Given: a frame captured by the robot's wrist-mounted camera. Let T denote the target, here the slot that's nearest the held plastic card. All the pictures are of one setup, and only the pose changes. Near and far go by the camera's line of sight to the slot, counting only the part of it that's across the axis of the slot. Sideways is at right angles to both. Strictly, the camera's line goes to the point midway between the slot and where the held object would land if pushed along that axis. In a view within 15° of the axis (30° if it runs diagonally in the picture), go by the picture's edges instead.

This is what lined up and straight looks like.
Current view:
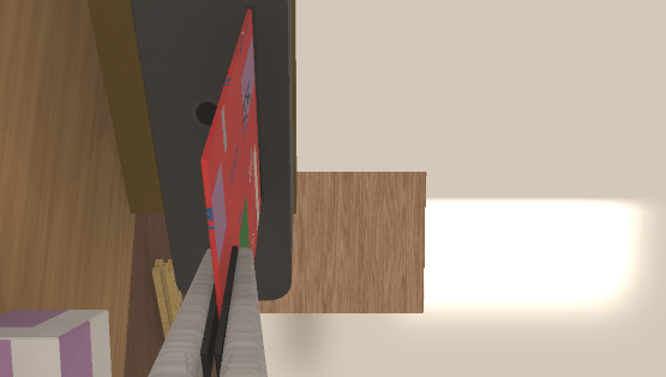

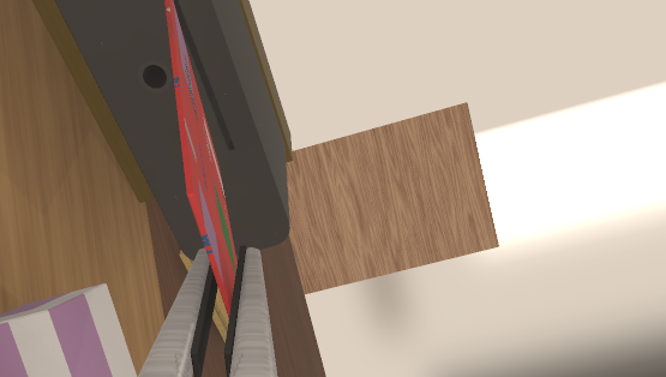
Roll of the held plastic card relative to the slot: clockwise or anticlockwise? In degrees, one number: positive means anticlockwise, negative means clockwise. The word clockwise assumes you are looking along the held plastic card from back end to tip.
-7
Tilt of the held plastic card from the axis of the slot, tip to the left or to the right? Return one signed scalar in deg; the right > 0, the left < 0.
-10

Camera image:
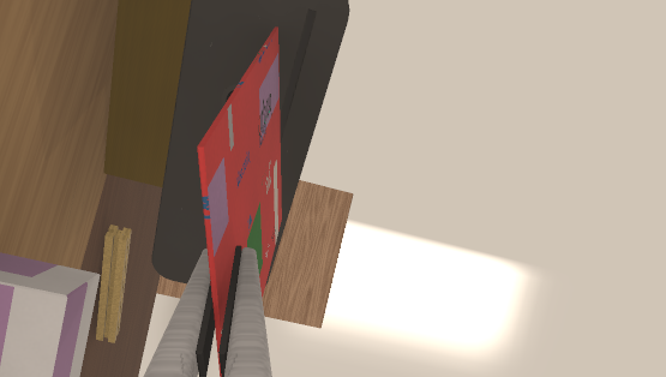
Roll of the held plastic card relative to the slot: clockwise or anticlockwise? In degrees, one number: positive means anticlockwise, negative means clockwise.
+16
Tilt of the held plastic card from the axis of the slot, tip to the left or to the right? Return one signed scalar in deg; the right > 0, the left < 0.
+5

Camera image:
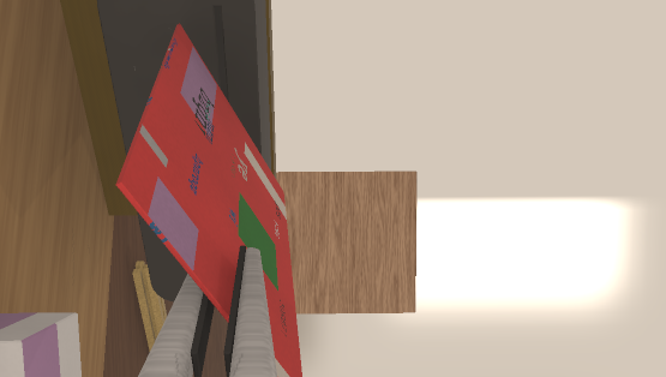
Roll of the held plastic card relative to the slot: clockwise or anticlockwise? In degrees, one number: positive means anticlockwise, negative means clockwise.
+28
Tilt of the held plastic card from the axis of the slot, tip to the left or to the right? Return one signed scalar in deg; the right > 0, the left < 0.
-3
